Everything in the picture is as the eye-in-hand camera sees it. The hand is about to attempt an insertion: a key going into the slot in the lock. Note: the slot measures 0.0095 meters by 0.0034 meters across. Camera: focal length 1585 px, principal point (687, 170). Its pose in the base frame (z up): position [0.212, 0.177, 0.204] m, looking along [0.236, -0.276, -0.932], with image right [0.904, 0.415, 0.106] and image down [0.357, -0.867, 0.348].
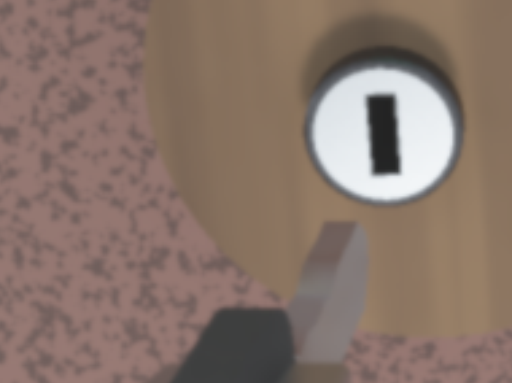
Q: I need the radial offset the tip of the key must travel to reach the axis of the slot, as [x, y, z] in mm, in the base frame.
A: [1.0, -2.5, 0.0]
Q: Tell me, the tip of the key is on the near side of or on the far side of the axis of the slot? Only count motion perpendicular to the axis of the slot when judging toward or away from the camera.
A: near side
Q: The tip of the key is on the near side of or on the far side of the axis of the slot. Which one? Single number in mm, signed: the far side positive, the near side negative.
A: -2.6
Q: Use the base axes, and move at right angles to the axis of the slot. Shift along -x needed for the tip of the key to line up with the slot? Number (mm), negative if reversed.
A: -1.0
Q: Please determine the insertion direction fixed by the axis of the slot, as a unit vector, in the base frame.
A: [0.00, 0.00, -1.00]
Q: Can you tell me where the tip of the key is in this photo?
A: (351, 247)
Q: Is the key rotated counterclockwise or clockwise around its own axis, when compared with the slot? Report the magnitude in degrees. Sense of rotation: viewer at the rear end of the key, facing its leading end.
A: 0.2° clockwise
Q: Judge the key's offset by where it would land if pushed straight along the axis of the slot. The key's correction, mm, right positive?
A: 0.6 mm
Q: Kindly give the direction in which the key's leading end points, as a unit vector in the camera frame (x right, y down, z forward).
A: [0.01, -0.37, 0.93]
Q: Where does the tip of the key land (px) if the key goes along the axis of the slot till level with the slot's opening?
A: (383, 111)
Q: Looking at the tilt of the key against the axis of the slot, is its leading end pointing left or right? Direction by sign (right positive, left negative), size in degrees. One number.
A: 5.9
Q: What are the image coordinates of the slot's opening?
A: (383, 134)
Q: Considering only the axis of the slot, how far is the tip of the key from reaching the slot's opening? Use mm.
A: 37.3 mm
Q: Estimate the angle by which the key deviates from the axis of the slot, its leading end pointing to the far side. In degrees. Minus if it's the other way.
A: -2.7
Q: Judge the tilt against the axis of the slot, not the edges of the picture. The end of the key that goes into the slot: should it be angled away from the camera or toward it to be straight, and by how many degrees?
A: Away from the camera, 2.7°
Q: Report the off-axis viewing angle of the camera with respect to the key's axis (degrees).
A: 27.0
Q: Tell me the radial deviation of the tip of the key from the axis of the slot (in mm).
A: 2.7
